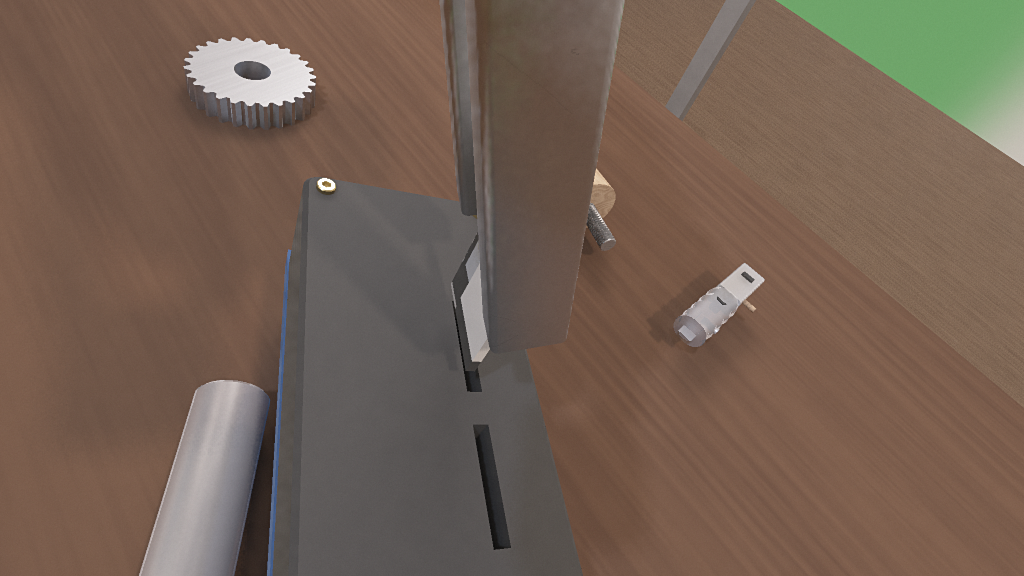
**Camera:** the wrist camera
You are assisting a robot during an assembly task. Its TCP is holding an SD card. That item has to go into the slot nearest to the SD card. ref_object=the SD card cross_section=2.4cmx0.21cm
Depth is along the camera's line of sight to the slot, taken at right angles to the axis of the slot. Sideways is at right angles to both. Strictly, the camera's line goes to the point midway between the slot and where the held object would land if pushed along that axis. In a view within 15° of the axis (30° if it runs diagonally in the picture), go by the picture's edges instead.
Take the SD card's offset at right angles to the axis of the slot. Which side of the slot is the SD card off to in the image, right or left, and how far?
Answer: Left, 3.2 mm

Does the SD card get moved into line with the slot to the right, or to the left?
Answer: right

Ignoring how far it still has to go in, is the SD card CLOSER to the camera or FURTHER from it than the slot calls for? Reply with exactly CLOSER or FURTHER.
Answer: CLOSER

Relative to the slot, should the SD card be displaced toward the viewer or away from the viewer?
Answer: Away from the viewer

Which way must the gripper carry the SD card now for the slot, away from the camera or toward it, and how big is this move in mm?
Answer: Away from the camera, 2.2 mm.
